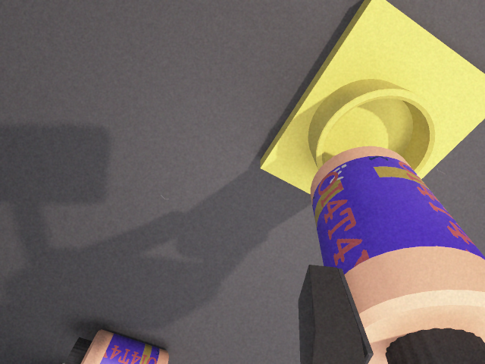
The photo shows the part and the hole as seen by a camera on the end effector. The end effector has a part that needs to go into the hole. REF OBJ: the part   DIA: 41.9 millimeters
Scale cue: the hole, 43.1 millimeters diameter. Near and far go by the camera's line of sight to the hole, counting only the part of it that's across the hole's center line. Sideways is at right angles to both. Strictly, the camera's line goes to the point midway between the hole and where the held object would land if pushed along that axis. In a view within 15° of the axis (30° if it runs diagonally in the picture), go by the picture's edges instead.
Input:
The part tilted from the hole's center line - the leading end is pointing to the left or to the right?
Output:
Right

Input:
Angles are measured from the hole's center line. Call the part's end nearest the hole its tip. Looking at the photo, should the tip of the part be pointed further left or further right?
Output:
It should be pointed further left.

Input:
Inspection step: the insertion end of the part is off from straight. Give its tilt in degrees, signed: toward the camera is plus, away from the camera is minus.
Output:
2°

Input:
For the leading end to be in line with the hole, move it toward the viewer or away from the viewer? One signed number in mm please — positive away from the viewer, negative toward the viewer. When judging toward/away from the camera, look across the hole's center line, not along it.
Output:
-7

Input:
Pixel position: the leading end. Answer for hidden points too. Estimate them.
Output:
(358, 186)

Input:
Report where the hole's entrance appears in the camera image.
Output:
(376, 150)

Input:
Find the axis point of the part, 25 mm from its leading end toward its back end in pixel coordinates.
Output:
(376, 226)

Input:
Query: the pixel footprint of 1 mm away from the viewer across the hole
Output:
2.0

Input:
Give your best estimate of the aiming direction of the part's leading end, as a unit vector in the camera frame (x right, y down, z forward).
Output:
[0.09, -0.56, 0.82]

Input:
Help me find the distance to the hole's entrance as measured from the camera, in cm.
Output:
13.0 cm

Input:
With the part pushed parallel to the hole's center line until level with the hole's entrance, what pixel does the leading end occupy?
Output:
(355, 181)

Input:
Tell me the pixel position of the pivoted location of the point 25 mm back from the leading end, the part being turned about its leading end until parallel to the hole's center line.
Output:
(380, 222)
